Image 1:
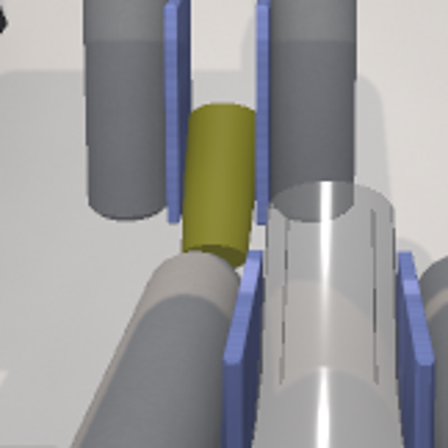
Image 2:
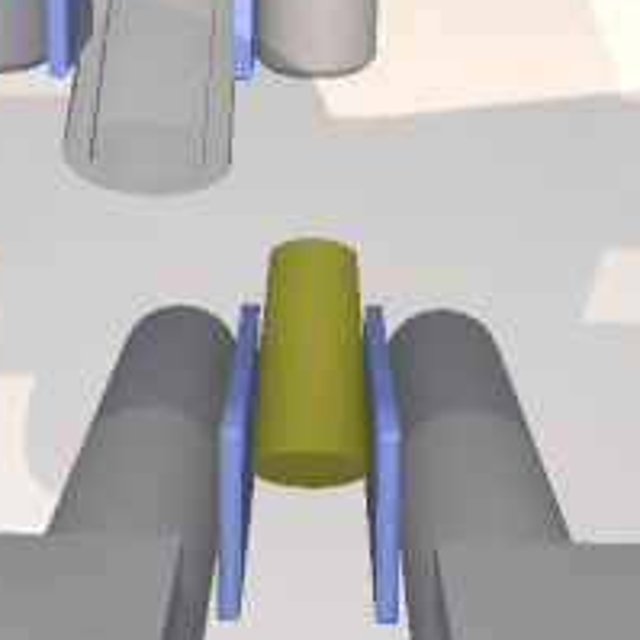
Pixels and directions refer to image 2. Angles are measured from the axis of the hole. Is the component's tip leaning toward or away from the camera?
It's leaning away from the camera.
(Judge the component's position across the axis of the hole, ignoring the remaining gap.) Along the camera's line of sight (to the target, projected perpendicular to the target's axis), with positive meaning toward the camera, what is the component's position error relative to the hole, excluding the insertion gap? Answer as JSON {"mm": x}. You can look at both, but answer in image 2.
{"mm": -19}
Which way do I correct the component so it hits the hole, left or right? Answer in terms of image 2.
left
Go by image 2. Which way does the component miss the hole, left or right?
right
